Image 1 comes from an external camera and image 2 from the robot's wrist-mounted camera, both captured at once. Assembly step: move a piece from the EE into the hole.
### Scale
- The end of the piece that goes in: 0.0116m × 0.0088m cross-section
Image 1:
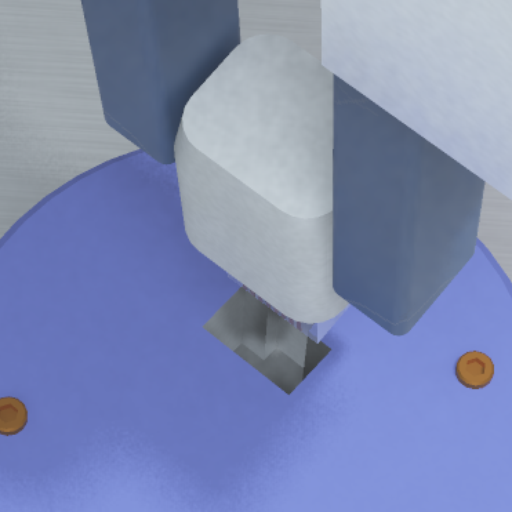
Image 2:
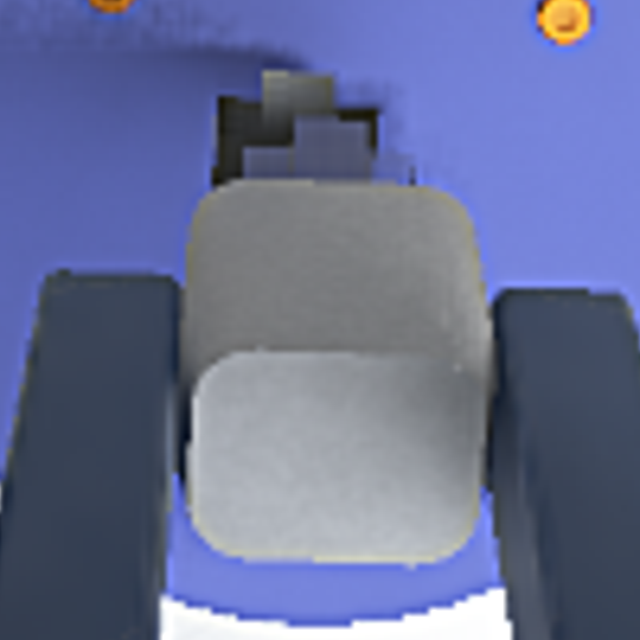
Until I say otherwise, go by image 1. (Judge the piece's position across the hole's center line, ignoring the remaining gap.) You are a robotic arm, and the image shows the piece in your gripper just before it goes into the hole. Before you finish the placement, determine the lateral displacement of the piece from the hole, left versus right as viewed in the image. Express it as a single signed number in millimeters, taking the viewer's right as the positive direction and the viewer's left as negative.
+2.2 mm
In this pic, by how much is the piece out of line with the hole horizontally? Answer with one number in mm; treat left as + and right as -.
-2.2 mm
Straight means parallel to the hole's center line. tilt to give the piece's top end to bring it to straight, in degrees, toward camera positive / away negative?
-6°
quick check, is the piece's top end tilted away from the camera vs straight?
no
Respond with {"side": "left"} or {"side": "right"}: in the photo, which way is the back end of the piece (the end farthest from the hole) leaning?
{"side": "left"}
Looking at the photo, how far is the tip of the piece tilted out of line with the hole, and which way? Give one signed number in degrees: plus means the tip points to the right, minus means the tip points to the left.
3°
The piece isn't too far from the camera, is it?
No, it isn't.
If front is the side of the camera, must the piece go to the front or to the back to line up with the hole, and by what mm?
To the back, 0.6 mm.
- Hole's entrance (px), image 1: (266, 338)
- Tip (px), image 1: (292, 287)
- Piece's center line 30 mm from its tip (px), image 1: (288, 163)
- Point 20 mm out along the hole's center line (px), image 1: (274, 250)
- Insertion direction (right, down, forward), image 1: [-0.03, 0.43, 0.90]
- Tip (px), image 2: (326, 192)
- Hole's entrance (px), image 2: (295, 147)
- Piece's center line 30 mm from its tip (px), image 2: (334, 392)
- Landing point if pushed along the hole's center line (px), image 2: (325, 139)
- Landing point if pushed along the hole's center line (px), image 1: (287, 345)
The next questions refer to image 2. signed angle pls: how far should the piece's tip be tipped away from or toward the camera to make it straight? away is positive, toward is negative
+6°
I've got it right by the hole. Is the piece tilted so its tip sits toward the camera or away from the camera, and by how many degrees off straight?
Tip toward the camera, 6°
